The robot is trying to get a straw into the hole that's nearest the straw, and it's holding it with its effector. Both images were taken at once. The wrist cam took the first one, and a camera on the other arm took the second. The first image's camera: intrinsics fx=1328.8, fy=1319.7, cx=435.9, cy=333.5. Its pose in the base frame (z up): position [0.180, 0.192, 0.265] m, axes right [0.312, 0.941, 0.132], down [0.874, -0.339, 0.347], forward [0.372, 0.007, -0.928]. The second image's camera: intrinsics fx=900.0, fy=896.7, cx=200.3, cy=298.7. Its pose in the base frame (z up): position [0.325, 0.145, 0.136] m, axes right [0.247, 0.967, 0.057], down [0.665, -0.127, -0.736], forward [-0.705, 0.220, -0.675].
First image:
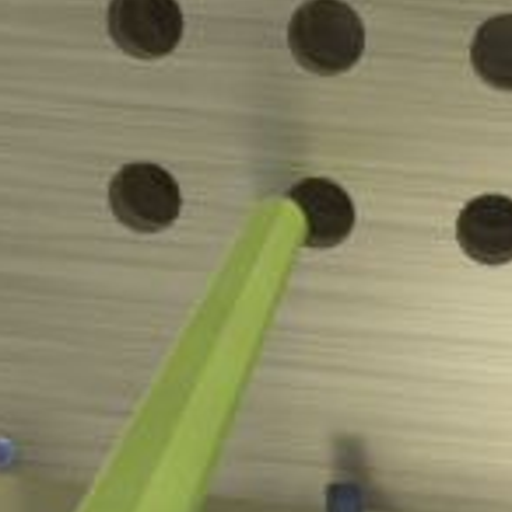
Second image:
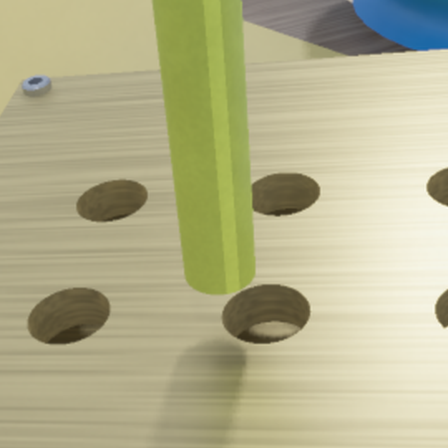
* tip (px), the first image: (276, 225)

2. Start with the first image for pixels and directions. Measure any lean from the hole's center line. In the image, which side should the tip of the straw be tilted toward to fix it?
Right

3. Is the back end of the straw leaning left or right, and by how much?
Right, 3.9°
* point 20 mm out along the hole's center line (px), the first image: (297, 246)
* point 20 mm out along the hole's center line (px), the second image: (250, 196)
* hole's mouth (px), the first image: (317, 213)

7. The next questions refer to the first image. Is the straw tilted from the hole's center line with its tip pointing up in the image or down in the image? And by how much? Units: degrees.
down, 0.3°
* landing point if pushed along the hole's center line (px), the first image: (285, 213)
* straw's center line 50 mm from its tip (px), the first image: (229, 325)
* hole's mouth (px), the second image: (265, 312)
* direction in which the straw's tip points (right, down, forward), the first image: [0.01, -0.33, 0.94]
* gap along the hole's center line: 8.1 mm
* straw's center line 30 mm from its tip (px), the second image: (202, 70)
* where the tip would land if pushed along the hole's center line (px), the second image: (227, 315)
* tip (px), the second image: (220, 271)
